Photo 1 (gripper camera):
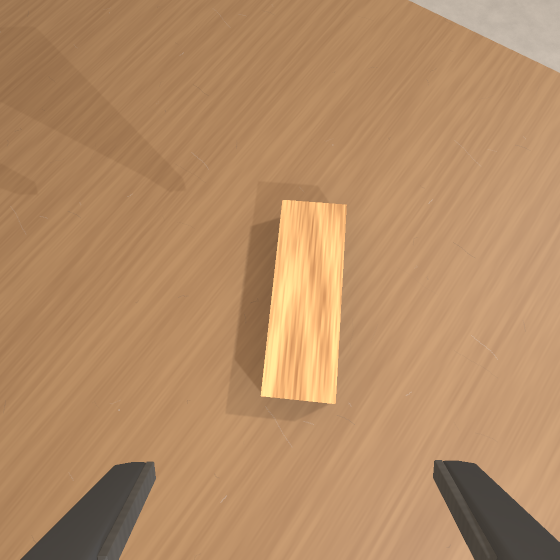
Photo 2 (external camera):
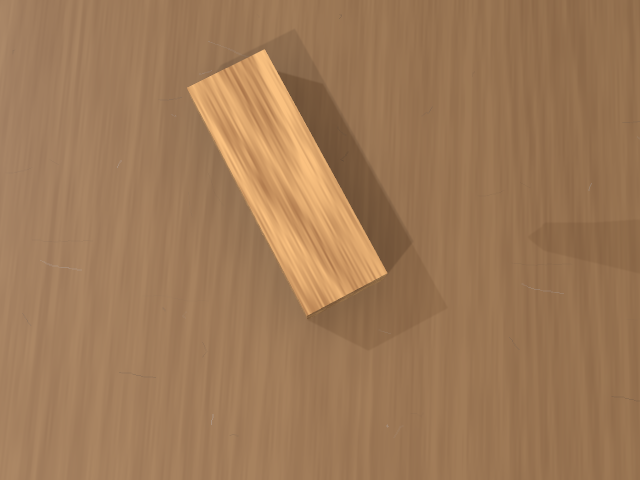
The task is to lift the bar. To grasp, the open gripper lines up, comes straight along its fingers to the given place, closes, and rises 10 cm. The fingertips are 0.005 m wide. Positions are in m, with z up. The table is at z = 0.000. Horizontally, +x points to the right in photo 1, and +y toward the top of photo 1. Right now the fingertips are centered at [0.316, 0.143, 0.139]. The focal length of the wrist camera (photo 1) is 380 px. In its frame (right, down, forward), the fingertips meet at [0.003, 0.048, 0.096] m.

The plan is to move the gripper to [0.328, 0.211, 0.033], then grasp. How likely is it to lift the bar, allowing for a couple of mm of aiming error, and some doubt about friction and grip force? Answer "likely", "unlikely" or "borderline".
unlikely

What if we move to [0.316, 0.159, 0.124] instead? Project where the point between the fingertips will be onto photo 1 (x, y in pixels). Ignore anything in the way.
[292, 400]

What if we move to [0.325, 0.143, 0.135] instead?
[327, 466]

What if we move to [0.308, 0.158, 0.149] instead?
[258, 407]

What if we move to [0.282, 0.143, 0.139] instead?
[157, 467]
